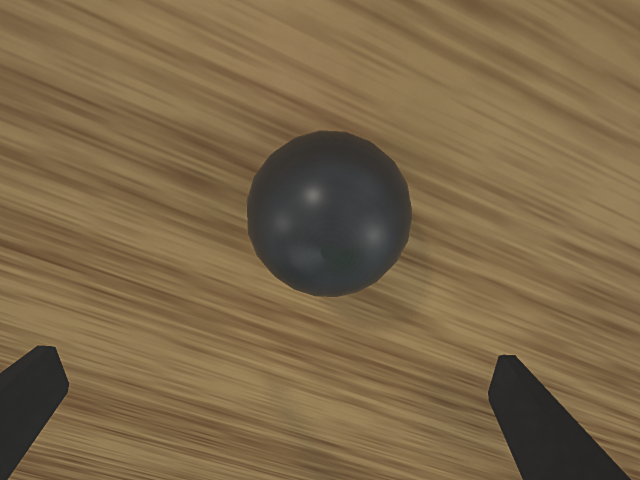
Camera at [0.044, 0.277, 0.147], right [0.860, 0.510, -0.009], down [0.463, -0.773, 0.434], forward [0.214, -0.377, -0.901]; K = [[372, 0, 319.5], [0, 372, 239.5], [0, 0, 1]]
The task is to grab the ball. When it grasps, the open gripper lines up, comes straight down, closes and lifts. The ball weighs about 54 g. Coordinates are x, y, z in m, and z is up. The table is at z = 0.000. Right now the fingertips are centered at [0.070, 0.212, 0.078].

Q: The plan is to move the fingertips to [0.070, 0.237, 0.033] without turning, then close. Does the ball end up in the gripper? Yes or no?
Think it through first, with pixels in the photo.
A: Open fingertips: [165, 216] and [488, 222]
Their height above the table: 0.033 m
Way in: clear.
The fingers overlap it by 0.023 m from their tips.
Width at the pads: 0.053 m
Once gripped, the pads press on it about 10° from head-on.
Weight: about 54 g
Center of mass: [328, 214], 0.000 m horizontally from the middle of where it's gripped
The pads can hold that.
Answer: Yes

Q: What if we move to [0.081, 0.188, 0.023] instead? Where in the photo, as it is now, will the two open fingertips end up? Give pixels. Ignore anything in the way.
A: [159, 315] and [419, 320]

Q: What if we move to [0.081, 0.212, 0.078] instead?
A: [105, 382] and [525, 390]

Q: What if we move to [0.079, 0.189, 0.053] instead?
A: [118, 364] and [436, 371]

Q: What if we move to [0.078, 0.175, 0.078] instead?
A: [58, 458] and [426, 465]
